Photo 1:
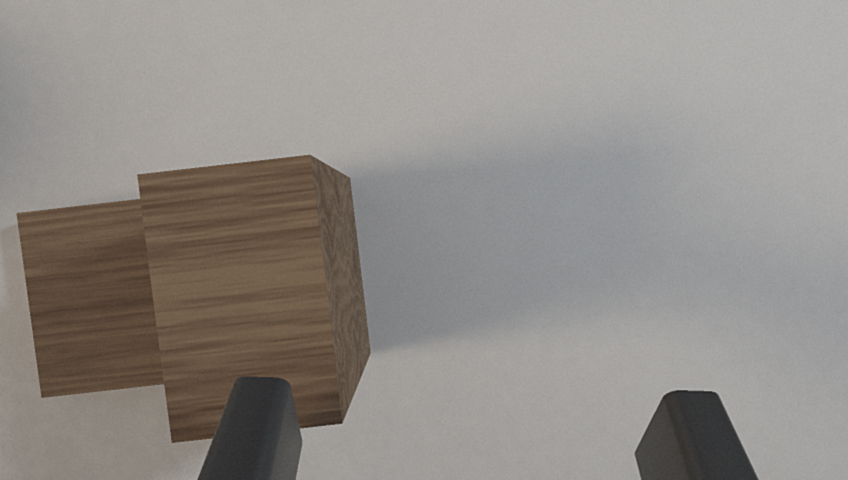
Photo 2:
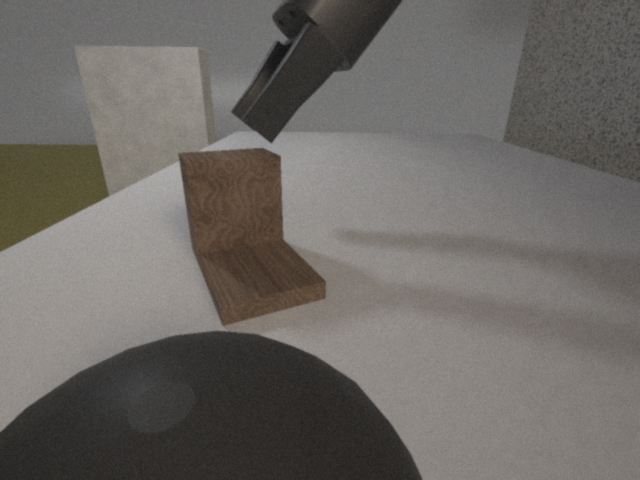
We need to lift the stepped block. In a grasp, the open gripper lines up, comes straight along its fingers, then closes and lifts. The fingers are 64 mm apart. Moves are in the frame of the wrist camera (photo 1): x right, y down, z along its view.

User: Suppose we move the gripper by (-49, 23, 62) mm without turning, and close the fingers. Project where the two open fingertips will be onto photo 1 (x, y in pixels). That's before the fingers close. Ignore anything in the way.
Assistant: (171, 431) and (395, 438)

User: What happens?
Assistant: The fingers miss it, and close on air.
